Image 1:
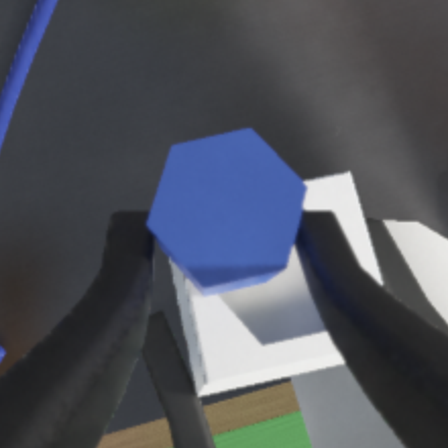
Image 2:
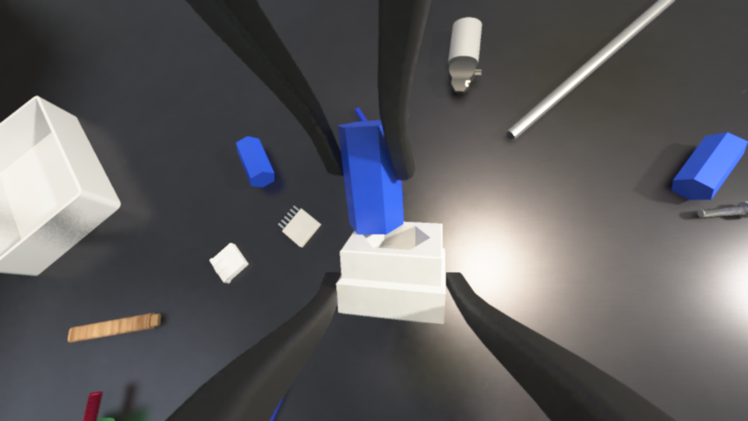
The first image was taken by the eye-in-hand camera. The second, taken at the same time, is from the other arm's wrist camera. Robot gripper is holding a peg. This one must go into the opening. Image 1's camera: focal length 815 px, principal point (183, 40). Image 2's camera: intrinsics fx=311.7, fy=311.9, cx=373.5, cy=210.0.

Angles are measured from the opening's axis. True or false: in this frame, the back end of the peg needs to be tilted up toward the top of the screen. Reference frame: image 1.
True
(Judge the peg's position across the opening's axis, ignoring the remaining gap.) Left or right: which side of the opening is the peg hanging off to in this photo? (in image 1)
left
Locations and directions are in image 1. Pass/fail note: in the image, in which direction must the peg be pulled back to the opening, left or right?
Right
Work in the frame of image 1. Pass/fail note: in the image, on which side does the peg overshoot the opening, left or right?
Left
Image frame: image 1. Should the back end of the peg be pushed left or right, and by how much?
Right, 2°
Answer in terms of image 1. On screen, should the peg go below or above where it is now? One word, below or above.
below
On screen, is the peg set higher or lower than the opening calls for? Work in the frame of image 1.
higher
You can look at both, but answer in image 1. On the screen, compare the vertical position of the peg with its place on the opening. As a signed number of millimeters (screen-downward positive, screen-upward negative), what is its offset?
-6.0 mm
